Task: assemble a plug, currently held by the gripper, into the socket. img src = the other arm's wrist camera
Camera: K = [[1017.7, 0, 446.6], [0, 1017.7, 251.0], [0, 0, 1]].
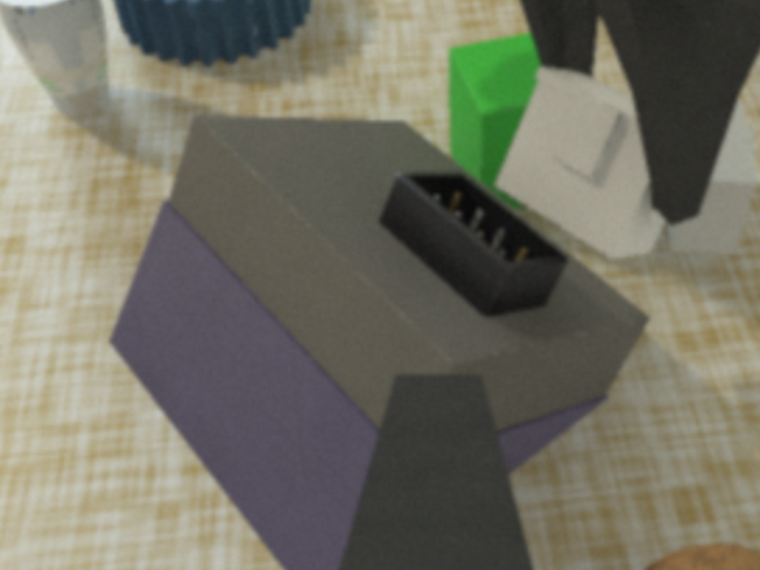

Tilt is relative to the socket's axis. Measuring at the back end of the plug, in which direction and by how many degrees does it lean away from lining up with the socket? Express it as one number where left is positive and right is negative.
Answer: +2.2°
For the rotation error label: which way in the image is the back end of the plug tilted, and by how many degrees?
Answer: Left, 2.2°
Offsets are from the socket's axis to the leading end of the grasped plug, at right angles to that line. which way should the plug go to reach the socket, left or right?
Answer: left
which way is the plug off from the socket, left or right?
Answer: right
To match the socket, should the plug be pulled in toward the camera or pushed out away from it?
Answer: Pulled in
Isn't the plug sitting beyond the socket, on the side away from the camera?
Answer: Yes
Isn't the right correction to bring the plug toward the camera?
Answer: Yes
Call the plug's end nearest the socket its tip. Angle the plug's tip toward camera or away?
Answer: away
